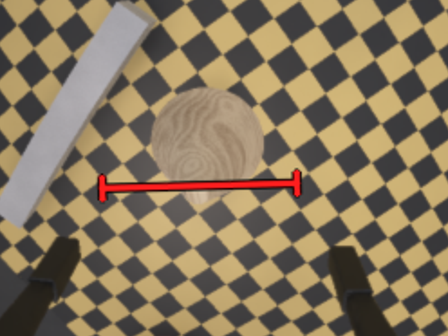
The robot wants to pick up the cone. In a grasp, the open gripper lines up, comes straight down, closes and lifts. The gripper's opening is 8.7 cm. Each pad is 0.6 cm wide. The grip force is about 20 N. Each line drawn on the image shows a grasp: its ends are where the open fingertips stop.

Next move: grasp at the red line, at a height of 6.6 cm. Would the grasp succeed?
Yes
